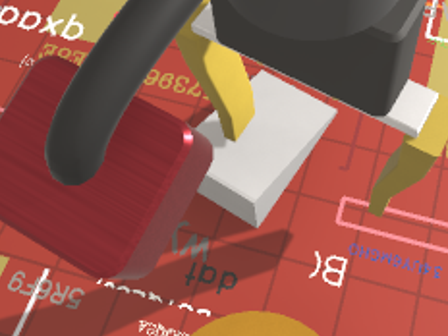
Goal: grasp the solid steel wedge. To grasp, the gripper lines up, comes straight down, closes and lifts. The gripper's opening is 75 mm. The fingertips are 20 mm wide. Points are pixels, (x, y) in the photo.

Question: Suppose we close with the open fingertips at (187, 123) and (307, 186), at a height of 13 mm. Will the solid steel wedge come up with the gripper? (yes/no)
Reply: yes
